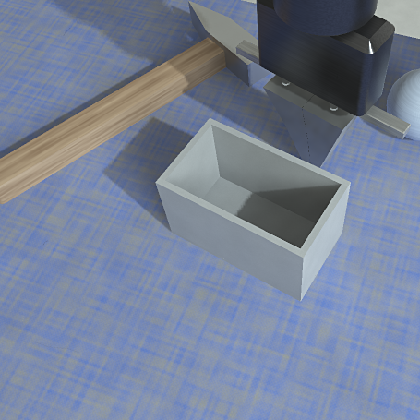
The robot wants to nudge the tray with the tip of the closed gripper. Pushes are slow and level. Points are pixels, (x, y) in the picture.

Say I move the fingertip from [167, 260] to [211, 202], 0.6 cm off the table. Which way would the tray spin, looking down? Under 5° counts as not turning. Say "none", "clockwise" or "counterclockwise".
clockwise

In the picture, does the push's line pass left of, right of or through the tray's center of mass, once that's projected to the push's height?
Left of it

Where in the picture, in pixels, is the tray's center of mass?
[255, 212]

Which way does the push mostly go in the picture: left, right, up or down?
up
